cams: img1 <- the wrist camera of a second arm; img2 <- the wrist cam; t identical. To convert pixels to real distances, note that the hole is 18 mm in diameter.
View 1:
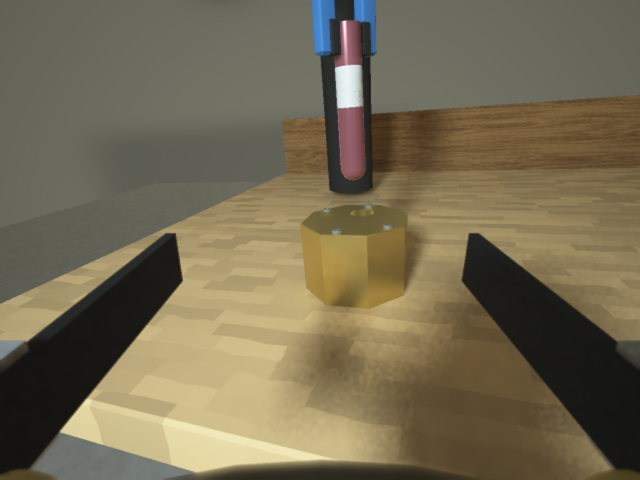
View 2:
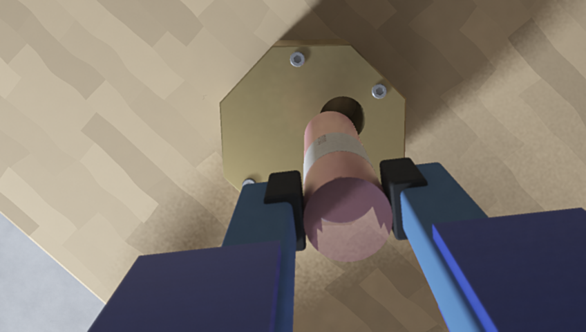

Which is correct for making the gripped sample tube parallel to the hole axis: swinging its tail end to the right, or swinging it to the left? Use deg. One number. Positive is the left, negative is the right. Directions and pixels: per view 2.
0

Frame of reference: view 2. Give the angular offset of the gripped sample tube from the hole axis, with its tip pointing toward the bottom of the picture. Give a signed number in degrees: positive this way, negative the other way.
1

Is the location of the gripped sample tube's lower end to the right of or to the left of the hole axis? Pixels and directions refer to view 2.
left

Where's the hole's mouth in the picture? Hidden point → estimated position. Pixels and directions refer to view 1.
[361, 212]

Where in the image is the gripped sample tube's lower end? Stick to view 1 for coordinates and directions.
[353, 179]

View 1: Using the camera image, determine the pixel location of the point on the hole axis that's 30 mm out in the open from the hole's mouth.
[360, 172]

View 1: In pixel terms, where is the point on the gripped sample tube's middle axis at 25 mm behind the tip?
[352, 143]

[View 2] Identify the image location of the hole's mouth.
[342, 119]

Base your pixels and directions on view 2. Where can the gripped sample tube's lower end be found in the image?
[329, 132]

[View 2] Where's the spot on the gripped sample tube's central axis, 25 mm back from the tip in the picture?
[332, 146]

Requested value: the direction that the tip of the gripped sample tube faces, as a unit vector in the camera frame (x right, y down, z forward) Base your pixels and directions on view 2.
[0.03, -0.23, 0.97]

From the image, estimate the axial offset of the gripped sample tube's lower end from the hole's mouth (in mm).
26

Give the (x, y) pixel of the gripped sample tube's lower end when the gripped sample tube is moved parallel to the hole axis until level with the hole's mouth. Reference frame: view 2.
[326, 120]

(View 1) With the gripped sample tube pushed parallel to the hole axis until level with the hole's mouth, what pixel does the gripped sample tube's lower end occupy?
[355, 214]

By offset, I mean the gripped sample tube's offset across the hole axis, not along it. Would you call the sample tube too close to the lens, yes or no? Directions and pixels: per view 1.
Yes

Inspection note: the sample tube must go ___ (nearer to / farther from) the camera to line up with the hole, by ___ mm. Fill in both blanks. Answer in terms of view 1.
Farther from, 3 mm
